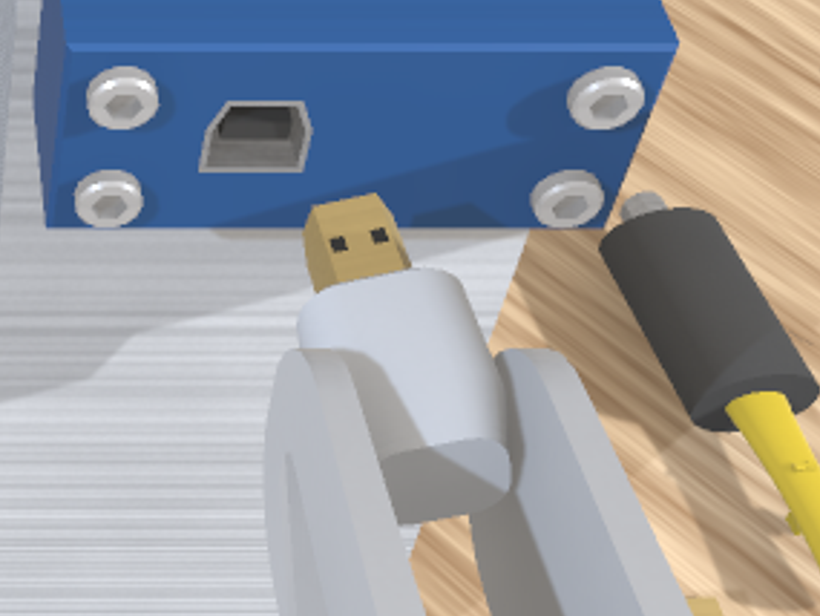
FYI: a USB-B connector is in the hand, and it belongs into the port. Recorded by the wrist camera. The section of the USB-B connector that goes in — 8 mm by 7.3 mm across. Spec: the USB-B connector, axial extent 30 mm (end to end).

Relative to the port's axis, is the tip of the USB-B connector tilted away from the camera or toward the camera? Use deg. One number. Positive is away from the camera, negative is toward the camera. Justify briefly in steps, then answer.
If it were straight, the USB-B connector would be seen about 48° from end-on
It's seen about 44° from end-on
Its rear end leans 48 - 44 = 4° toward the camera, so its tip points away from the camera
Answer: 4
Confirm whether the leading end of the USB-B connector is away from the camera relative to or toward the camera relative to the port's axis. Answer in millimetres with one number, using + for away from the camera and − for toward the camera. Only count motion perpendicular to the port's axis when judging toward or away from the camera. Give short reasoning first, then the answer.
Tip at (347, 227), port at (257, 136)
Gap along the axis ≈ 10.8 mm
Pushed straight in, it lands at (326, 145)
Its miss has a component of 23.2 px away from the camera
Scale that way ≈ 7.55 px/mm
Offset = 23.2 / 7.55 = 3.1 mm
Answer: 3.1
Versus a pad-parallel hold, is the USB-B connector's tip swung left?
yes
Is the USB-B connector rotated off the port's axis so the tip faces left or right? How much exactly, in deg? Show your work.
Tip at (347, 227)
30 mm back along its center line: (436, 478)
If it were straight, that would be at (415, 502)
The difference has a component of 25.3 px right
At about 13.17 px/mm, that's 25.3 / 13.17 = 1.9 mm
Its rear end leans asin(1.9 / 30) = 4° that way, so its tip points left
Answer: left, 4 degrees
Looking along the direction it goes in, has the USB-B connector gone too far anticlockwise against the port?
Yes
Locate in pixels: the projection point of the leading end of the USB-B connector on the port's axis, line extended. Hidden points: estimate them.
(275, 219)
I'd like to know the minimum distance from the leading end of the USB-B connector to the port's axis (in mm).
6.7 mm
